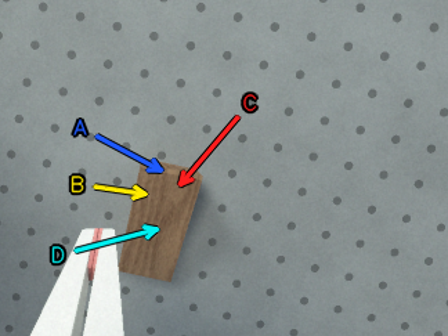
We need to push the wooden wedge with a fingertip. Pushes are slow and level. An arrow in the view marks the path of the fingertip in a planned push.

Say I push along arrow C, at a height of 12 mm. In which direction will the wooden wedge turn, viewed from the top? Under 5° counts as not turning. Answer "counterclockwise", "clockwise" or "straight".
straight
